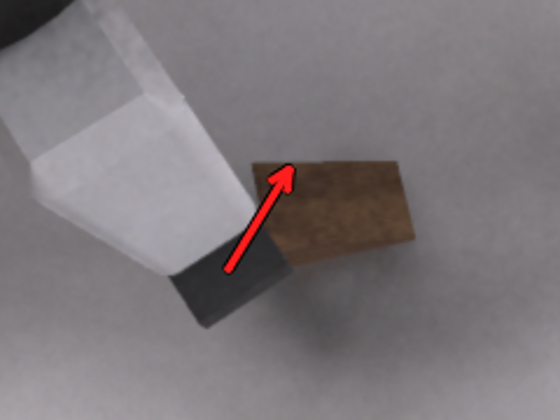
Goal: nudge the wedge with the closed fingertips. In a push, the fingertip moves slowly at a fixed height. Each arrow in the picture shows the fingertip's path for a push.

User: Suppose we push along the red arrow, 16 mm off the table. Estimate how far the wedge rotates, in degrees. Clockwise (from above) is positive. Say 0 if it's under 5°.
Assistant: 22
